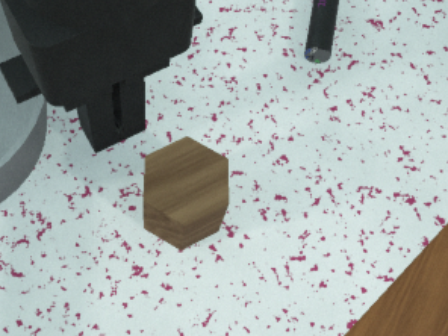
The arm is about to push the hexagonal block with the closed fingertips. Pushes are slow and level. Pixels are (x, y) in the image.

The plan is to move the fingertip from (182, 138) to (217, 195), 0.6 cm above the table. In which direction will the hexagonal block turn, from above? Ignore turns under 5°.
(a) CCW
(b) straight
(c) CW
c
